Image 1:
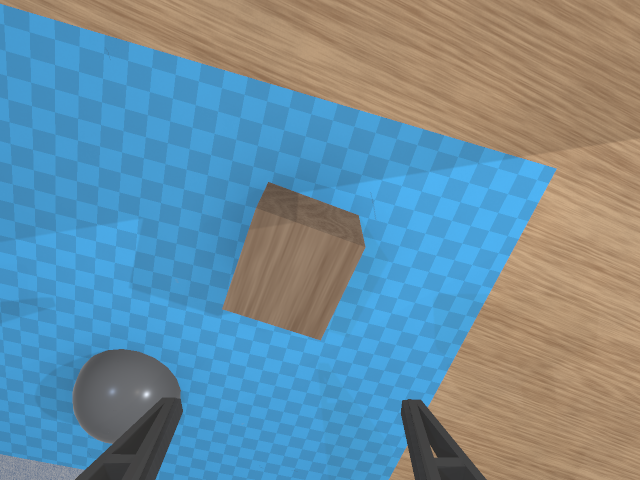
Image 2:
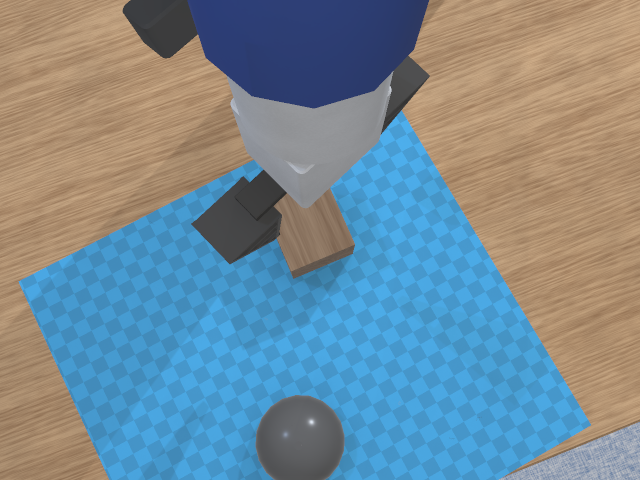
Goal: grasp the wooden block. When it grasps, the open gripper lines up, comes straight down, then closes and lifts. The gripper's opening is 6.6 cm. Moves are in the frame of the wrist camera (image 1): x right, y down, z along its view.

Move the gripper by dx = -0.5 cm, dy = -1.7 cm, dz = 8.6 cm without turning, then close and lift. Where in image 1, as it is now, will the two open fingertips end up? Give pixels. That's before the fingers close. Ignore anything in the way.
(230, 302) and (357, 303)

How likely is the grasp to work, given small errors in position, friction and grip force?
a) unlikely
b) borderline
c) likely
a
